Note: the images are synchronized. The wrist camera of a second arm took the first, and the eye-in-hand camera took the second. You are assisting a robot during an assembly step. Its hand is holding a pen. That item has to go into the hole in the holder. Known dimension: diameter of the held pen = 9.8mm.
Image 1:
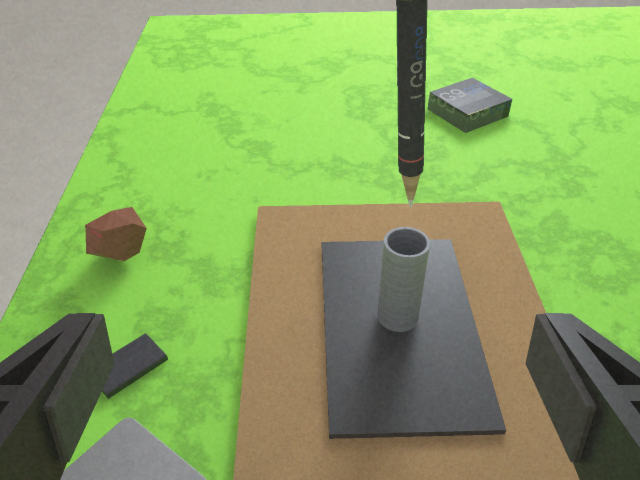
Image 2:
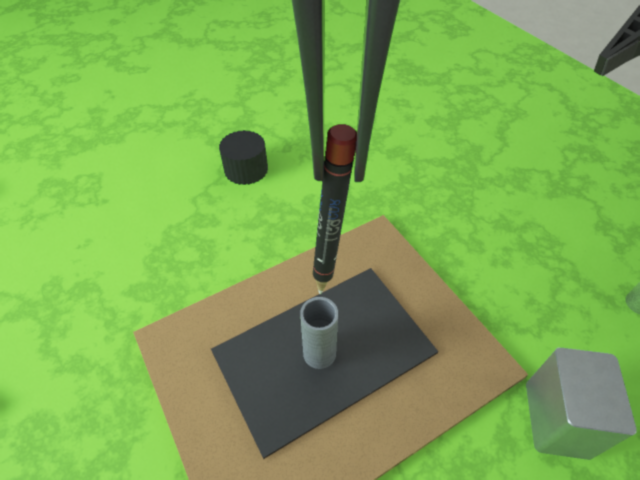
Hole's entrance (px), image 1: (406, 241)
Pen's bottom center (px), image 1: (410, 206)
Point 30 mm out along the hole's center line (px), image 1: (413, 185)
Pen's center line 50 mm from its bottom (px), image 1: (411, 98)
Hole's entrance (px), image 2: (319, 313)
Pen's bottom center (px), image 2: (320, 293)
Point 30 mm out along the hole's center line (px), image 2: (318, 281)
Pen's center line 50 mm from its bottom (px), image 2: (328, 234)
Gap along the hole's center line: 19.6 mm
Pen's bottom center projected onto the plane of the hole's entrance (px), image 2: (320, 313)
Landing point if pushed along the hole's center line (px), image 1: (406, 242)
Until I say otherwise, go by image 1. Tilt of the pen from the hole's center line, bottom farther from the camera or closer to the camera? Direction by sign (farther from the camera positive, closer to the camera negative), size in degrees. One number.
2.7
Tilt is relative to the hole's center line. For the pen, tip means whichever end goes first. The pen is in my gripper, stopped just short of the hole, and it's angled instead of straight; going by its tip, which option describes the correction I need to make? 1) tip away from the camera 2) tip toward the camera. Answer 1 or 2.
2
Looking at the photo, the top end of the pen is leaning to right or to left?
left
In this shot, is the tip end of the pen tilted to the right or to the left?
It's tilted to the right.
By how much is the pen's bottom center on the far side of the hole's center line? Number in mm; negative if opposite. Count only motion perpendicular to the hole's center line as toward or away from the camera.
-0.6
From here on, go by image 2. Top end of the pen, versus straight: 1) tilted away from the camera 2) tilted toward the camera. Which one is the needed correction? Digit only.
1
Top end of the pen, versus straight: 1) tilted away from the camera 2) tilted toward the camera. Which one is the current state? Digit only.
2
